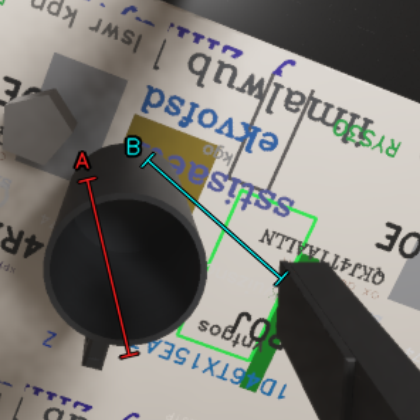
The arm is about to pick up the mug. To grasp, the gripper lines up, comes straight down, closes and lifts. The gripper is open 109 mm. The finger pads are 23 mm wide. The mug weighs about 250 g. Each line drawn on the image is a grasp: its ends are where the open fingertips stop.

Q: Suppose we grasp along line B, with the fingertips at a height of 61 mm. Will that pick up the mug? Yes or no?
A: No
